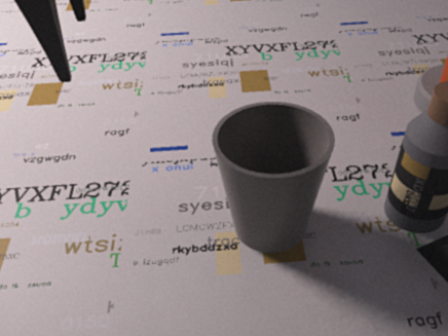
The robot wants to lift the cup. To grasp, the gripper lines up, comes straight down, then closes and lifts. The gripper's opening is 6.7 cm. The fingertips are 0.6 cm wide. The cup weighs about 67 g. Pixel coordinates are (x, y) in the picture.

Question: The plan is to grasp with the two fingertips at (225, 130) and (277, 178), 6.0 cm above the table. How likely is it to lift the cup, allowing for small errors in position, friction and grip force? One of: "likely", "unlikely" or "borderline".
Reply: likely
